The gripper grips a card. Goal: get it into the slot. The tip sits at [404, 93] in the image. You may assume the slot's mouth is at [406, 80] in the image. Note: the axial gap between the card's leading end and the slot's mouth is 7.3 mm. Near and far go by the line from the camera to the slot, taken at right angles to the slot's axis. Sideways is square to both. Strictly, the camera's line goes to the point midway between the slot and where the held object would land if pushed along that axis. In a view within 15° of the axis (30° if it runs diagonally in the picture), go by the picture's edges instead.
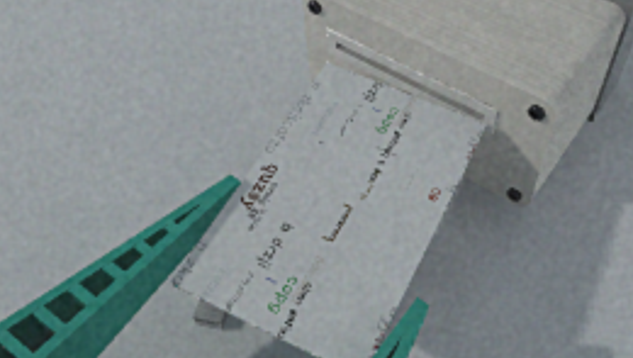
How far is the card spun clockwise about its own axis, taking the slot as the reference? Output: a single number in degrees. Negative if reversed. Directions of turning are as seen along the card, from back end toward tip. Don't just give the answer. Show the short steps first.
Across its tip, its midline runs from [331, 64] to [482, 123]
Matched to the slot, that would run from [331, 67] to [483, 120]
So it's rolled about 3° clockwise
Final answer: 3
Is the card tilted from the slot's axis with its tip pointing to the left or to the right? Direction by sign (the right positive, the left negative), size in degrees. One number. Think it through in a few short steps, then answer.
Tip at [404, 93]
50 mm back along its center line: [330, 216]
If it were straight, that would be at [305, 204]
The difference has a component of 27.1 px to the right
At about 3.66 px/mm, that's 27.1 / 3.66 = 7.4 mm
Its back end leans asin(7.4 / 50) = 9° that way, so its tip points to the left
Final answer: -9
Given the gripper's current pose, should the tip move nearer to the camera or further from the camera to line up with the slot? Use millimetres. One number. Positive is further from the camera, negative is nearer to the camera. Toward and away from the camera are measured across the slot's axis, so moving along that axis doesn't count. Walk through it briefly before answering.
Tip at [404, 93], slot at [406, 80]
Gap along the axis ≈ 7.3 mm
Pushed straight in, it lands at [417, 78]
Its miss has a component of 8.2 px nearer to the camera
Scale that way ≈ 1.88 px/mm
Offset = 8.2 / 1.88 = 4.4 mm
Final answer: 4.4
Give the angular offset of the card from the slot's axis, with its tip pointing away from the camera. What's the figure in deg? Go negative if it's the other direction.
4
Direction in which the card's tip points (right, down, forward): [0.44, -0.71, 0.55]
